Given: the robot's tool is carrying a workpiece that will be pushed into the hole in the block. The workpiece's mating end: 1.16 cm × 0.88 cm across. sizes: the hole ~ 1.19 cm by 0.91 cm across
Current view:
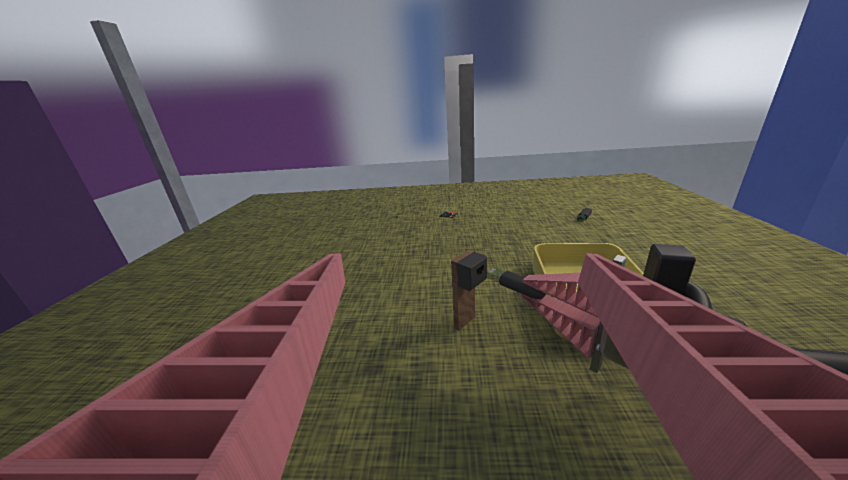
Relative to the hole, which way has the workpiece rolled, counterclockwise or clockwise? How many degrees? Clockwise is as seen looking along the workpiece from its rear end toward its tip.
Hard to tell from this view: probably between 14° clockwise and 26° counterclockwise. A closer look or another angle would help.
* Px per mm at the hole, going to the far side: 0.5
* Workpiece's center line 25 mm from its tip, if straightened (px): (513, 281)
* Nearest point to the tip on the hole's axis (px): (489, 273)
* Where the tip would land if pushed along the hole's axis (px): (481, 269)
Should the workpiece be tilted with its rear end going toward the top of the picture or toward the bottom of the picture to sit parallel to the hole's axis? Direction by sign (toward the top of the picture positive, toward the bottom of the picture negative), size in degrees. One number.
0
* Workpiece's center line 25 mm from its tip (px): (513, 281)
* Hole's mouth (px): (480, 269)
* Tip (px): (490, 272)
